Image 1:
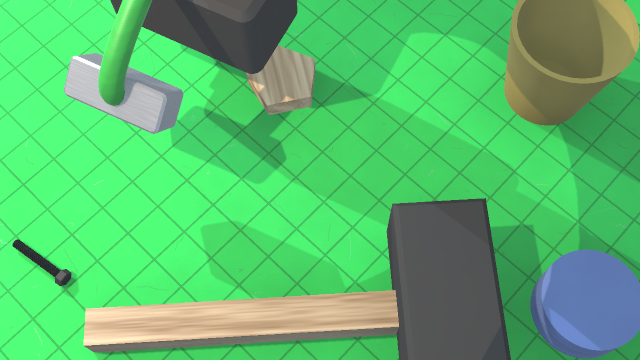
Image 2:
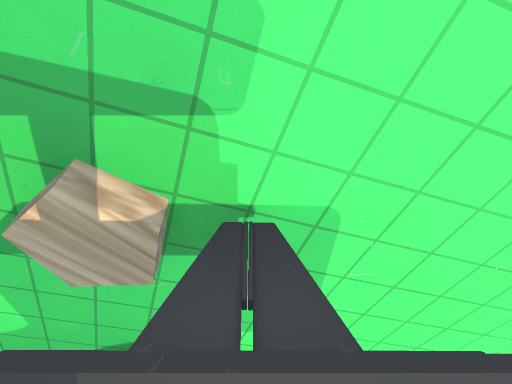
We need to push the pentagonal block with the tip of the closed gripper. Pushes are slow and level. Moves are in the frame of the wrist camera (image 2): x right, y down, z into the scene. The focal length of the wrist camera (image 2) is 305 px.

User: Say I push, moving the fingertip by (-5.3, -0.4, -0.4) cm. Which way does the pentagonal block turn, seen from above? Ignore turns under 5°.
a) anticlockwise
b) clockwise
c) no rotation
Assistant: a

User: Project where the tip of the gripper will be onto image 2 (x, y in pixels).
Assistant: (84, 216)

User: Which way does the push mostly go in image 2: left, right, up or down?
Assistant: left
